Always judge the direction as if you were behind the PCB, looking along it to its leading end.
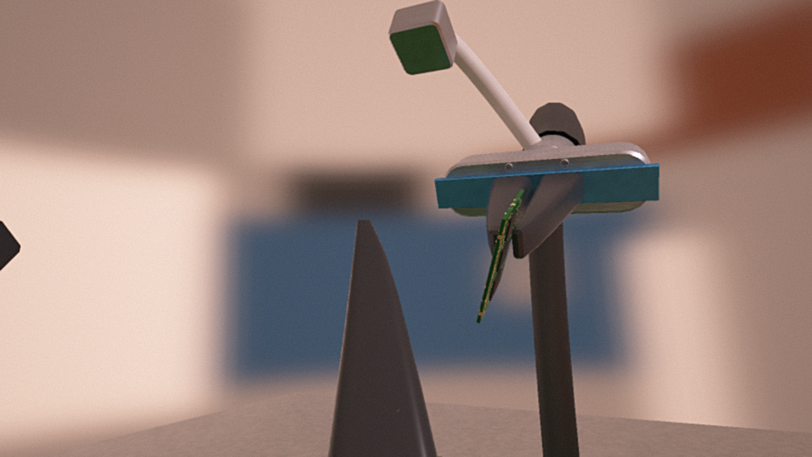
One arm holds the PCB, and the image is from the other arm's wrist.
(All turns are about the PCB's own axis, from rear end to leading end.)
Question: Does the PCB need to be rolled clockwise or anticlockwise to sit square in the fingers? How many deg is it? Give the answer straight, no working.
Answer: 18° clockwise

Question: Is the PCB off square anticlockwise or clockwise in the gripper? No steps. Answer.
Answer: Anticlockwise
